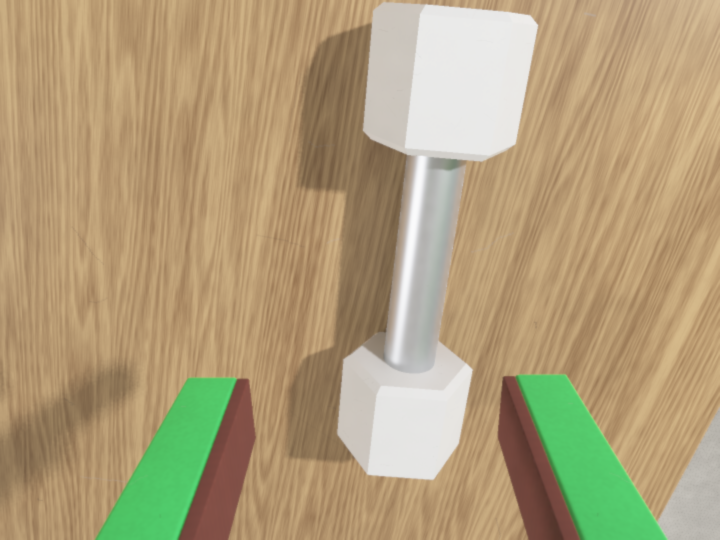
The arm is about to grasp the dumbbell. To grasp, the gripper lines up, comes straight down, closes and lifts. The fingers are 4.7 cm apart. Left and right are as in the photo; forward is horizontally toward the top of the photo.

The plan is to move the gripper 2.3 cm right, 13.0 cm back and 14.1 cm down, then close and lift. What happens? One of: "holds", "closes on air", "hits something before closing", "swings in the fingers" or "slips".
hits something before closing
